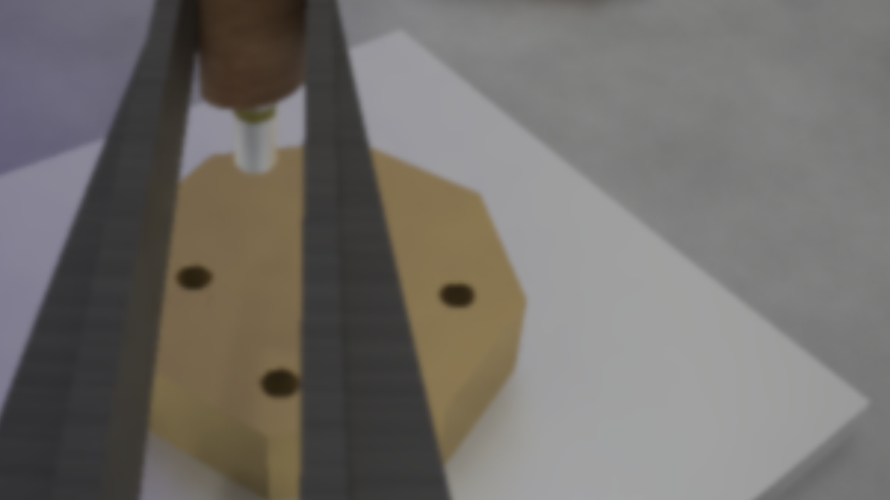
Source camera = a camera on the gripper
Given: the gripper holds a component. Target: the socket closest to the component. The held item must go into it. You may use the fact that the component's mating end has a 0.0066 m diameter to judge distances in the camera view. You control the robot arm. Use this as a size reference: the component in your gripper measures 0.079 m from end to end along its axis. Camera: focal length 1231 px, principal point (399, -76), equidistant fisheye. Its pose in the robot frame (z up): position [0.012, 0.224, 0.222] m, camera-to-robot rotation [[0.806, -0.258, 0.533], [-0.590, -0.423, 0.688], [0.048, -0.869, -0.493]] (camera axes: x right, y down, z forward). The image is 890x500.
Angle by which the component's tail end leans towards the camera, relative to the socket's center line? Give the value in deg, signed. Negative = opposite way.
0.0
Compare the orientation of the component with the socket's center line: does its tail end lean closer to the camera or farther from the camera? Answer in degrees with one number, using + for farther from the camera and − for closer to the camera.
0.0
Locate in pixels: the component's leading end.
(255, 160)
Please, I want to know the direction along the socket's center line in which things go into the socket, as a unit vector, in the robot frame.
[0.00, 0.00, -1.00]
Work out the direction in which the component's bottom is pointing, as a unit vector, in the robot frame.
[0.00, 0.00, -1.00]
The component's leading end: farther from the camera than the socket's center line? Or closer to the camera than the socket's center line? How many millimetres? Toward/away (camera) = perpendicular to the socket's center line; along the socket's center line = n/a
closer, 7.7 mm
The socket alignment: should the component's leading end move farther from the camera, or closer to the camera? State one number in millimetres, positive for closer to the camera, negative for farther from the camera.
-7.7
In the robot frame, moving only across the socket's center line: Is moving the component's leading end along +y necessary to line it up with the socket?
yes
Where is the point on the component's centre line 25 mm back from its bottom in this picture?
(252, 28)
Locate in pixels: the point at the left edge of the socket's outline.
(260, 383)
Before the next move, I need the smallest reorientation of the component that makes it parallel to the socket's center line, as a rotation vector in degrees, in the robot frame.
[0, 0, 0]
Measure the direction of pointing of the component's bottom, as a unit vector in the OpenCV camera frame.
[-0.05, 0.87, 0.49]
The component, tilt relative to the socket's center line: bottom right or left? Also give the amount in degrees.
0.0°
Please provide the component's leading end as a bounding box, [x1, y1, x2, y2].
[234, 146, 277, 174]
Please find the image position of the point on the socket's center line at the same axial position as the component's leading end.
(274, 128)
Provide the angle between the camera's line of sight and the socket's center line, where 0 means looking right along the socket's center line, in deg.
39.0°
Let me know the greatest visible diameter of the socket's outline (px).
39 px
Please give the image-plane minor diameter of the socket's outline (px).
29 px
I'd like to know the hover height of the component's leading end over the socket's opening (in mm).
64.5 mm
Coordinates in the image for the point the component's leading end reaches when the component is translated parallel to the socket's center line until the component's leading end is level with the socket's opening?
(265, 413)
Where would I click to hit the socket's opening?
(280, 382)
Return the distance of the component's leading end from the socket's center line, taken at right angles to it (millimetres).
8.3 mm
